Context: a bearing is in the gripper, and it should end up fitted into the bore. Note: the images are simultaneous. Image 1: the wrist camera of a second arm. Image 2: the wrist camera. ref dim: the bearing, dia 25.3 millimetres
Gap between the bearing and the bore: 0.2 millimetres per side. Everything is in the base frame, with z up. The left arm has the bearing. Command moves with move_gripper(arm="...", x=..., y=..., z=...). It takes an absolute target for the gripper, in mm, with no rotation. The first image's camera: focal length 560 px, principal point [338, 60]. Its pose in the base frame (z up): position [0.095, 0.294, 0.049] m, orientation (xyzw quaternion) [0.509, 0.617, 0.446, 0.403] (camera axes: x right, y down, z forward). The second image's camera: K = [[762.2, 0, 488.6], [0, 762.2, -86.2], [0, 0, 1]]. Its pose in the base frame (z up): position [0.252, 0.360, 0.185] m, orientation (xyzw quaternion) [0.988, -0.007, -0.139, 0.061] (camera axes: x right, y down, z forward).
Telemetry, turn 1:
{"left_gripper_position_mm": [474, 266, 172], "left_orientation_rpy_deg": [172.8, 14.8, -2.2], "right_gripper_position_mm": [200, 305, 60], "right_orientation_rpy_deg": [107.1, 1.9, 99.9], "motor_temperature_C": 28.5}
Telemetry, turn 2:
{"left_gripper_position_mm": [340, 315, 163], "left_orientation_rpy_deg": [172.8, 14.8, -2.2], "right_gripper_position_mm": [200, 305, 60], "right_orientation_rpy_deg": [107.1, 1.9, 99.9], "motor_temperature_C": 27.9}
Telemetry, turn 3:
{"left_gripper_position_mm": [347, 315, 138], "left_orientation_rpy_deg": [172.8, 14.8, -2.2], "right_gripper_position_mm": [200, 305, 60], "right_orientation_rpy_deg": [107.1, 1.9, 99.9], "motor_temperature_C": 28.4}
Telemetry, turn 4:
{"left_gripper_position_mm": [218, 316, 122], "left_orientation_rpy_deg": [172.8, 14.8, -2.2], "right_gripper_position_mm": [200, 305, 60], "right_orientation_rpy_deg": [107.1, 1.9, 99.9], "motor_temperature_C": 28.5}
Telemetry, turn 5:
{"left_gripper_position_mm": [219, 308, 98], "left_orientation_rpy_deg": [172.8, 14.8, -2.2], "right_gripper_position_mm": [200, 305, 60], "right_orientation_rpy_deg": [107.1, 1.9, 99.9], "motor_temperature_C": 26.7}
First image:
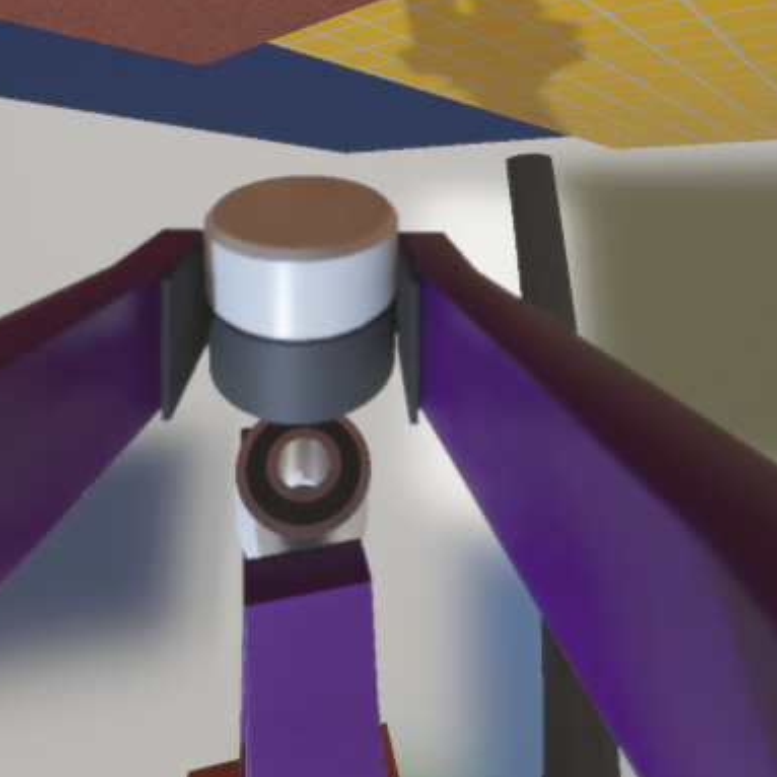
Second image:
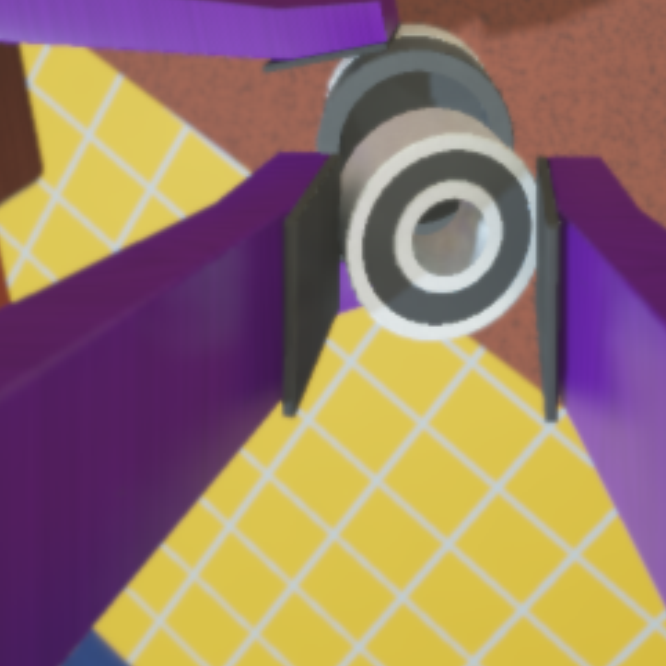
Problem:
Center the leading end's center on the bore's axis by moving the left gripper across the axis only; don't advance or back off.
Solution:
move_gripper(arm="left", x=219, y=308, z=98)
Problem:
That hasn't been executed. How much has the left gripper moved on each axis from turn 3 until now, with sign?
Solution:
[-128, -7, -40]
